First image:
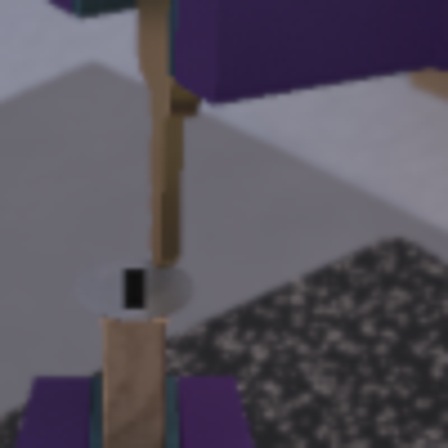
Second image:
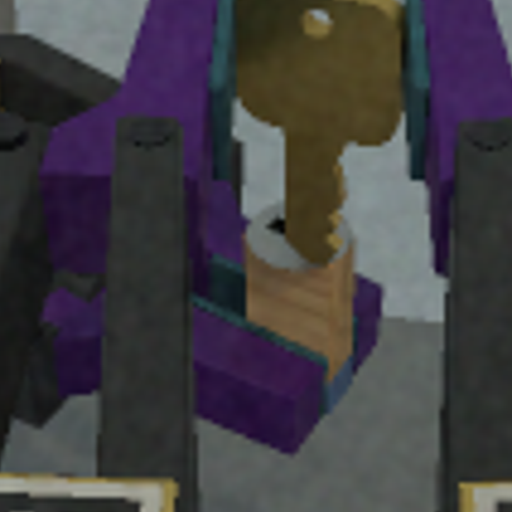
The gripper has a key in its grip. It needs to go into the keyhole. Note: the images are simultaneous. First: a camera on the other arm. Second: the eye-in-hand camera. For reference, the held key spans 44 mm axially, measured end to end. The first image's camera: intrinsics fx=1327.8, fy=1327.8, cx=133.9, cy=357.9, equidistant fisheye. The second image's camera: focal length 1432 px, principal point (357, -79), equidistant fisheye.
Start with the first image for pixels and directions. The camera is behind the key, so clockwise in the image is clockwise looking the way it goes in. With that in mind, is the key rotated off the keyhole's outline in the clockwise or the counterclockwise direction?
It's rotated off in the counterclockwise direction.
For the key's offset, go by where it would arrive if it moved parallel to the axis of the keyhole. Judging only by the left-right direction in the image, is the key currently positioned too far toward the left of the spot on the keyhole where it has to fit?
No
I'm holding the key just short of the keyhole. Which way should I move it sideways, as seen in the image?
Left.
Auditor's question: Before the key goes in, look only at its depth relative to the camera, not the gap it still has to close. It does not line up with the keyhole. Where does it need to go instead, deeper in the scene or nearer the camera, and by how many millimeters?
Nearer the camera, 5.2 mm
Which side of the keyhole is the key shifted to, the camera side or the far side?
The far side, 5.2 mm.
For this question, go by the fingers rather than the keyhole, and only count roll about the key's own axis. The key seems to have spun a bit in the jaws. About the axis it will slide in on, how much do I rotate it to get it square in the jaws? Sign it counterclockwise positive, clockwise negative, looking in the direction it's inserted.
18.9°
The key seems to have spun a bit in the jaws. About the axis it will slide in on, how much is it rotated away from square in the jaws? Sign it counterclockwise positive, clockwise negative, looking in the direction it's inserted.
-18.9°
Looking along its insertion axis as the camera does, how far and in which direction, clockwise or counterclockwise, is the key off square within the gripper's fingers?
It's 18.9° clockwise off square in the fingers.
